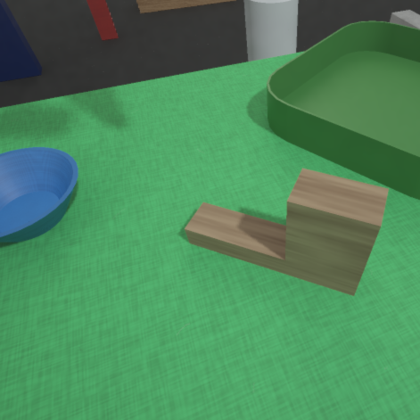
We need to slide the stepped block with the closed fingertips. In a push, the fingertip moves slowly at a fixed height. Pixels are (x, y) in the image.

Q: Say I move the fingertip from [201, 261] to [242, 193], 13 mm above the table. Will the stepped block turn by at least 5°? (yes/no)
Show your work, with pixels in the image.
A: In the image, it goes mostly up.
The center of mass is at [303, 236]. Projected to the push's height, it's at [302, 250].
The push's line passes left of the center of mass.
Pushing up, left of the center of mass, turns it clockwise.
Answer: yes
